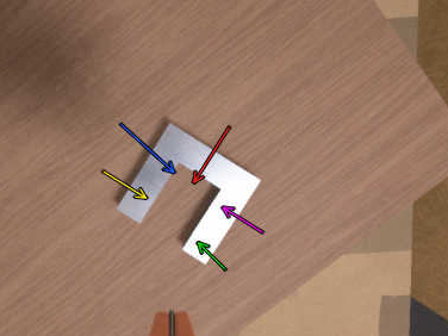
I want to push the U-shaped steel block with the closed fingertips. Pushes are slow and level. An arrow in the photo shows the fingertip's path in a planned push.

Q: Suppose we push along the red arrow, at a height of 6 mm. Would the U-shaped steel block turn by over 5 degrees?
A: No
